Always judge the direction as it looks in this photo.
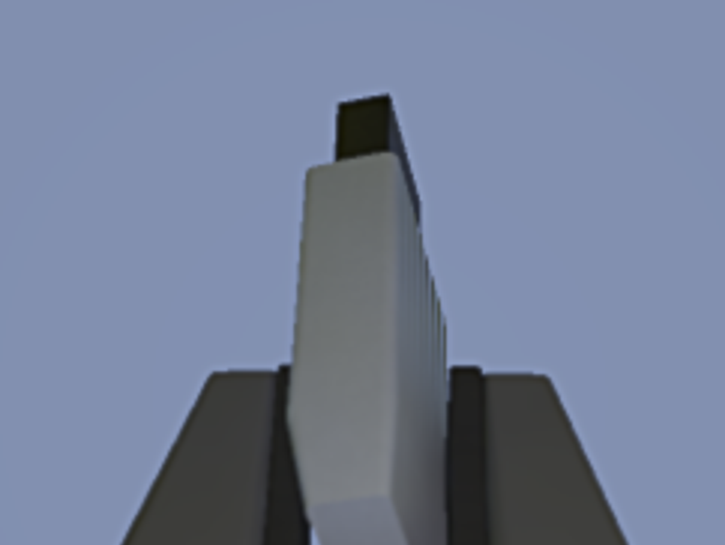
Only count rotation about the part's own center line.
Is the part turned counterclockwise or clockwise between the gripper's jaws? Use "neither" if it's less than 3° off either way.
Counterclockwise
